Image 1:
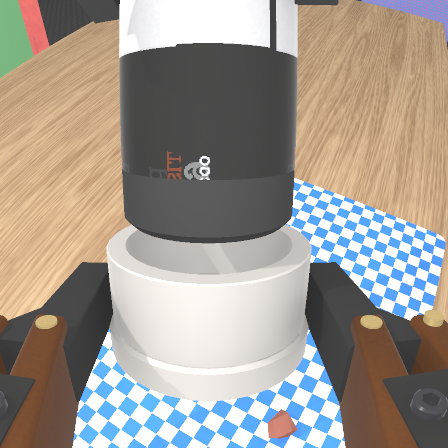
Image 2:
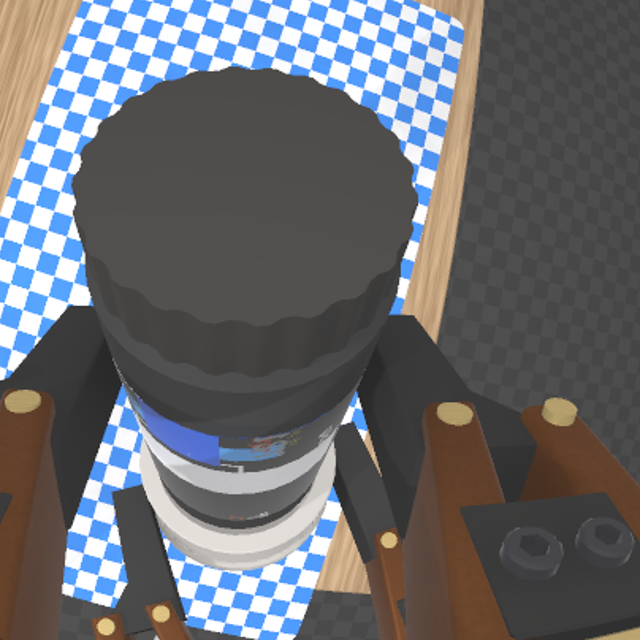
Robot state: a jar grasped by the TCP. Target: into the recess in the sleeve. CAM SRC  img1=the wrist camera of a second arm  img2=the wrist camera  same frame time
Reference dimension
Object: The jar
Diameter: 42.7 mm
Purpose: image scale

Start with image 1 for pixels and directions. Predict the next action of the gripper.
It's lined up and straight, so slide it straight in.
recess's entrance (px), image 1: (208, 239)
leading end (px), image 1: (208, 217)
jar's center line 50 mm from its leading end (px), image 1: (208, 19)
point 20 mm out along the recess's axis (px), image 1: (208, 163)
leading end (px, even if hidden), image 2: (237, 451)
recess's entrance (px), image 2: (237, 456)
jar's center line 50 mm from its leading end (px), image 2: (239, 372)
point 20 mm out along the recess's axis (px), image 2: (238, 433)
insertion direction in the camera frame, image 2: [-0.02, 0.57, 0.82]
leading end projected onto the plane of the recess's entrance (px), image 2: (237, 457)
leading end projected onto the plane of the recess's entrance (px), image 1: (208, 239)
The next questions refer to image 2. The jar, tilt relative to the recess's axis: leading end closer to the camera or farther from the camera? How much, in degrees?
0°
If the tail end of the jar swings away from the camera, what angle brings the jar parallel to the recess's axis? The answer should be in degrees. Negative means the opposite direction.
0
